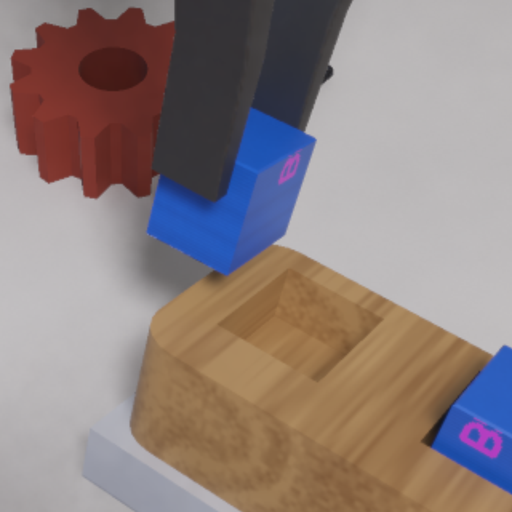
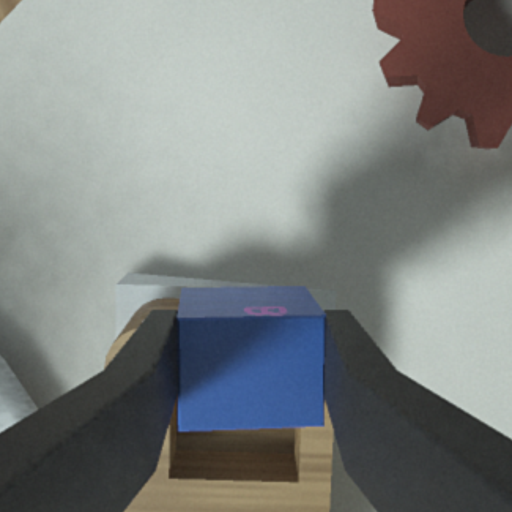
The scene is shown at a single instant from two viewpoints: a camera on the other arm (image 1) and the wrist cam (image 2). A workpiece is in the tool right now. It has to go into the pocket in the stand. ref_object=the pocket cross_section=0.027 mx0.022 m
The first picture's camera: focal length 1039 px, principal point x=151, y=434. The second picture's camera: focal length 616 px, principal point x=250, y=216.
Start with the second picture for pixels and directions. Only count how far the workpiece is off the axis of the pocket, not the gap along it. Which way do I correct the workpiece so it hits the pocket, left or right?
left
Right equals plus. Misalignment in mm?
0.8 mm
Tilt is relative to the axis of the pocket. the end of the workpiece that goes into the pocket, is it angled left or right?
left
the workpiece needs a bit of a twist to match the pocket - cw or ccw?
cw
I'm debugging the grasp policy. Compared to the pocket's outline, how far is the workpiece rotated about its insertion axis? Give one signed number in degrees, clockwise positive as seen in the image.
-2°
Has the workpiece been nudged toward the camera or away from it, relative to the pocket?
Toward it
